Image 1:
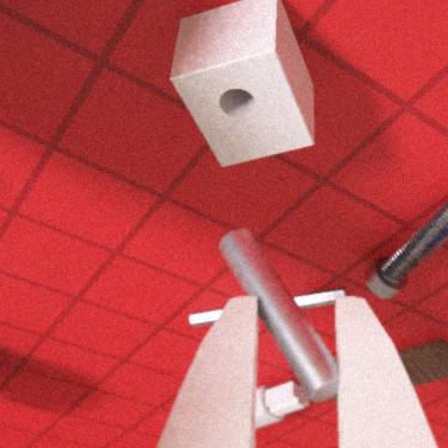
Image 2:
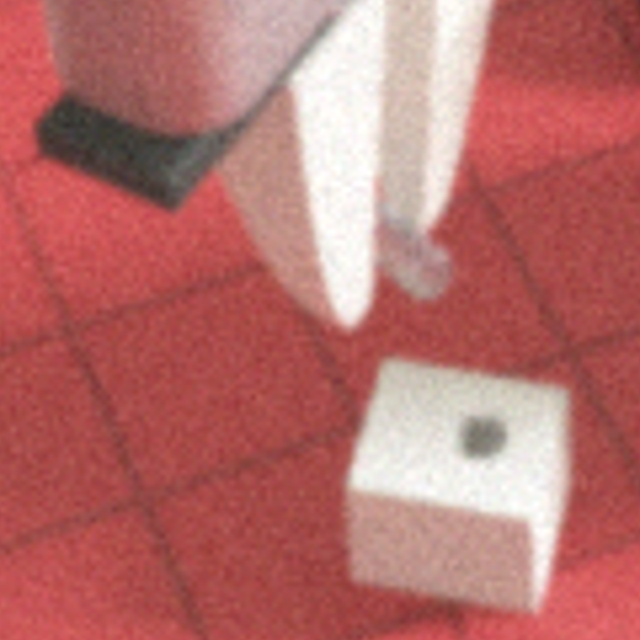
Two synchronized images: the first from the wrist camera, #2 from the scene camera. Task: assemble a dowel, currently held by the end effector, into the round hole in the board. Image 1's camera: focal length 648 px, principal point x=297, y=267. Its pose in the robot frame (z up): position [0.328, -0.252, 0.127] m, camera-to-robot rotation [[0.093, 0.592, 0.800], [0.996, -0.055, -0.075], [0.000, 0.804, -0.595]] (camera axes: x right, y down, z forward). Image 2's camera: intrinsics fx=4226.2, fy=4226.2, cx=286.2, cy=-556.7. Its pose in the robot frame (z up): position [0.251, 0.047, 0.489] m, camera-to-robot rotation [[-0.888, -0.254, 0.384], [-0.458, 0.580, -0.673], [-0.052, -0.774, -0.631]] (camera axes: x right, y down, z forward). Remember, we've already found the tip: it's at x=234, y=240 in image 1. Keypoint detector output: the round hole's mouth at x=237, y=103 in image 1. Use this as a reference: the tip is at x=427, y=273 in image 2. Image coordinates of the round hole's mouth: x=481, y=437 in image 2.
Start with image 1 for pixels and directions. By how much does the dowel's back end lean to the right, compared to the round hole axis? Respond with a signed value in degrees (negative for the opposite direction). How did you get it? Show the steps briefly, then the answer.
Tip at x=234, y=240
30 mm back along its center line: x=315, y=369
If it were straight, that would be at x=224, y=388
The difference has a component of 90.7 px to the right
At about 6.22 px/mm, that's 90.7 / 6.22 = 14.6 mm
Its back end leans asin(14.6 / 30) = 29° that way, so its tip points to the left
Answer: 29
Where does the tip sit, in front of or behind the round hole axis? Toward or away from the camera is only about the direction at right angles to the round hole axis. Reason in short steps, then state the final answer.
Image 1: tip at x=234, y=240, round hole at x=237, y=103
Image 2: tip at x=427, y=273, round hole at x=481, y=437
Let g be the gap along the axis, d the offset away from image 1's camera, and s the offset to the right in image 1
s ≈ 1.5 mm
In image 1 it looks 24.7 mm out along the axis: 0.64 g + 0.77 d - 0.01 s = 24.7
In image 2 it looks -6.2 mm across the axis (right is positive): -0.77 d - 0.64 s = -6.2
Solving: g = 30.4 mm, d = 6.8 mm
Answer: Behind
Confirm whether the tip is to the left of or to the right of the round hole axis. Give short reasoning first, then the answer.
Tip at x=234, y=240, round hole at x=237, y=103
Gap along the axis ≈ 30.6 mm
Pushed straight in, it lands at x=243, y=129
Its miss has a component of 7.4 px to the right
Scale that way ≈ 4.8 px/mm
Offset = 7.4 / 4.8 = 1.5 mm
Answer: Right
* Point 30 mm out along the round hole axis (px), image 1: x=228, y=213
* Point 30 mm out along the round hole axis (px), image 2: x=475, y=294
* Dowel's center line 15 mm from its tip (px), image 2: x=392, y=244
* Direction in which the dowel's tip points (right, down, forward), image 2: [0.33, 0.41, 0.85]
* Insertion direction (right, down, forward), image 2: [0.05, 0.77, 0.63]
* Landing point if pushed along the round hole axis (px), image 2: x=434, y=419
